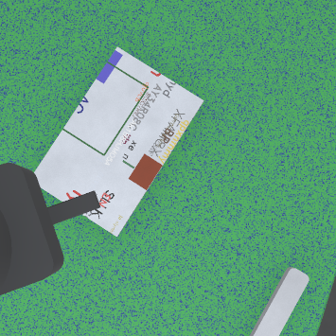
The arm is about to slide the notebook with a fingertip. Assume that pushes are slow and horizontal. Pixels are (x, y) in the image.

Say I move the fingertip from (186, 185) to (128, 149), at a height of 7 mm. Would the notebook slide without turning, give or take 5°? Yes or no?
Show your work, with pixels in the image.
In the image, it goes mostly left.
The center of mass is at (117, 140).
The push's line passes through the center of mass.
Pushing left, through the center of mass, slides it with almost no turn.
Answer: Yes
